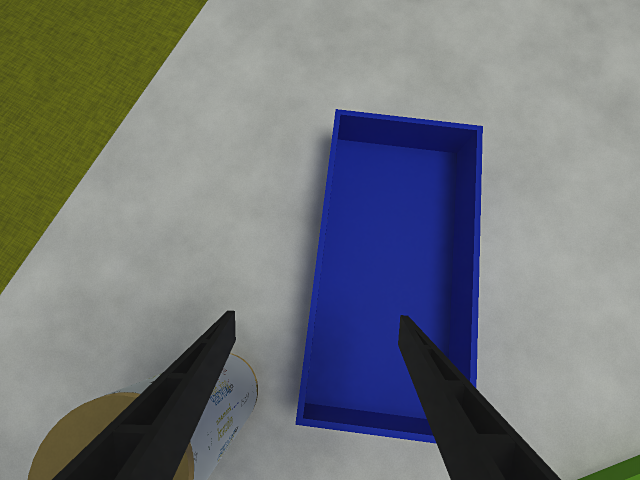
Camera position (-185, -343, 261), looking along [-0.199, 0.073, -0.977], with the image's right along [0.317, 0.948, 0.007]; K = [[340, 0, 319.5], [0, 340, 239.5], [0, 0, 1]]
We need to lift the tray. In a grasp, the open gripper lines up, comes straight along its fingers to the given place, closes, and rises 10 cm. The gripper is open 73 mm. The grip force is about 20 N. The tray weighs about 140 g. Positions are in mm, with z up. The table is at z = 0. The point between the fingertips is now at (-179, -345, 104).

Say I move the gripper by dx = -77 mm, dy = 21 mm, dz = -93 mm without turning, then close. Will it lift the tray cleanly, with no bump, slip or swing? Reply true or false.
true

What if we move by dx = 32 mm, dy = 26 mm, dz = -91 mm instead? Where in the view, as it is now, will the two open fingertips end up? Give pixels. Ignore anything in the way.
(314, 354) and (419, 357)

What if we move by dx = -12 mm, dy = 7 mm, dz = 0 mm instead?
(243, 294) and (404, 298)

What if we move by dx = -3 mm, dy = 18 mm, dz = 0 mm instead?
(271, 306) and (433, 310)

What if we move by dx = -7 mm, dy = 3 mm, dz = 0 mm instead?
(237, 307) and (399, 311)

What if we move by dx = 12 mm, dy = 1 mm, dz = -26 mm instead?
(255, 347) and (397, 351)

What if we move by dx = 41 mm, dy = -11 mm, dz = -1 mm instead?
(236, 428) and (408, 432)

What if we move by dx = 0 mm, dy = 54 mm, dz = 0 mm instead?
(348, 287) and (508, 291)

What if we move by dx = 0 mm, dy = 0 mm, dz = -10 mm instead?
(240, 325) and (394, 329)
